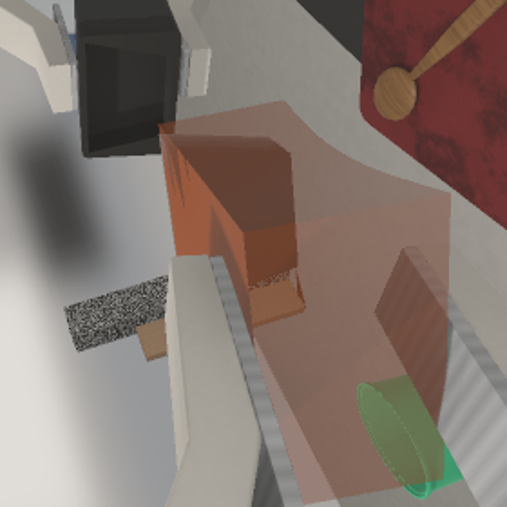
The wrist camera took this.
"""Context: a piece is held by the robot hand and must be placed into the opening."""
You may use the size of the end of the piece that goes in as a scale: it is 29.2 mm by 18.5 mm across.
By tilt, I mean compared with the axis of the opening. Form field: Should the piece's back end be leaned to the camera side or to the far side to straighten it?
The back end should be leaned 17° to the far side.
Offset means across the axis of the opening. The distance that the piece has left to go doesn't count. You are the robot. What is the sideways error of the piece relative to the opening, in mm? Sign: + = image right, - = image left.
+12 mm
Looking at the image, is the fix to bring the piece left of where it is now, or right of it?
The fix is to bring it left.
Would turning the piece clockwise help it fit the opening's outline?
Yes.
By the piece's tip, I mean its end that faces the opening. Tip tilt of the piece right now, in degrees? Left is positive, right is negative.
+8°
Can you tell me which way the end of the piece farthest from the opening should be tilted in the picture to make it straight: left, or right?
Left
